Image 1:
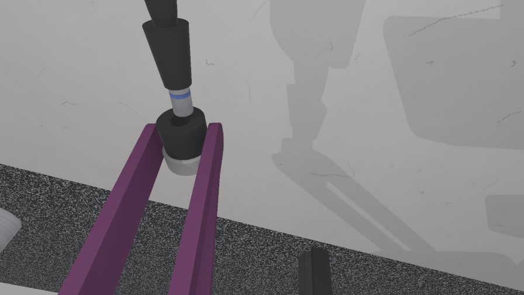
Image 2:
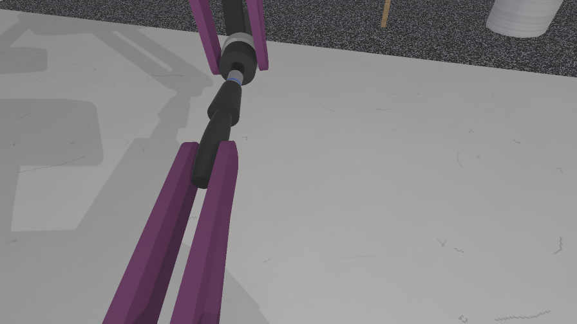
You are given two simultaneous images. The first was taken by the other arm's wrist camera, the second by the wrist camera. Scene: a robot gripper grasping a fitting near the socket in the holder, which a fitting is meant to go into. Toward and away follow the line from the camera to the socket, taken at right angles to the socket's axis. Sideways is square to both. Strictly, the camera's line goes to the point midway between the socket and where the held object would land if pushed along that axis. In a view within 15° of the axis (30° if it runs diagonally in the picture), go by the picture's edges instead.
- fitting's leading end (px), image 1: [183, 111]
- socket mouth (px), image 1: [180, 119]
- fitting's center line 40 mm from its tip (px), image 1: [163, 10]
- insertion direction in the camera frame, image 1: [0.02, 0.72, 0.70]
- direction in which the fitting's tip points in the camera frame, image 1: [-0.02, 0.75, 0.67]
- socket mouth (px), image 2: [237, 69]
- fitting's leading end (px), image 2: [236, 76]
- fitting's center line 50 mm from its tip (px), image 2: [217, 134]
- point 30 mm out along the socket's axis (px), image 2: [229, 97]
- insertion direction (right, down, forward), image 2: [0.01, -0.69, 0.72]
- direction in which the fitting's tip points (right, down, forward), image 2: [0.05, -0.72, 0.69]
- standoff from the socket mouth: 2.1 mm
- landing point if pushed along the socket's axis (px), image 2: [236, 74]
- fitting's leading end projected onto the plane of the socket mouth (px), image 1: [184, 115]
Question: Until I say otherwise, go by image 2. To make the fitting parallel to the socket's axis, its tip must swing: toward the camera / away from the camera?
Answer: away
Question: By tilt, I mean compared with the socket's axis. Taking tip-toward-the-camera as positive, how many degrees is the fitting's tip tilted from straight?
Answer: 3 degrees
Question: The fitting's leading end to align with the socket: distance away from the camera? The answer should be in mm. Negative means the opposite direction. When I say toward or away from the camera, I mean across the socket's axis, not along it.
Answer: -3.3
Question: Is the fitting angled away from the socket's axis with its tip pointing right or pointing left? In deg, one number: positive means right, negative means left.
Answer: 1
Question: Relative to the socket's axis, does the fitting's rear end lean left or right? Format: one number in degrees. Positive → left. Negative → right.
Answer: 1
